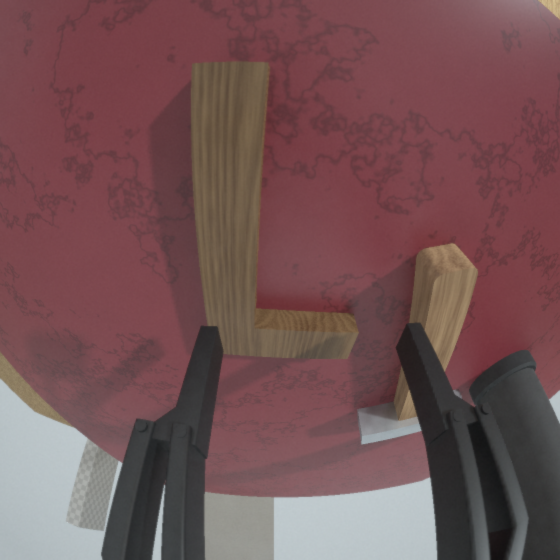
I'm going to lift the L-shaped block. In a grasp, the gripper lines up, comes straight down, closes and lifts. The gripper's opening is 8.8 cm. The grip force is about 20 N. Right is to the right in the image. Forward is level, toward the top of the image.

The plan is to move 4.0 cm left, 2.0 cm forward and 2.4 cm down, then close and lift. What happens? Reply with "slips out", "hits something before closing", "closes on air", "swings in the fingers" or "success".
success
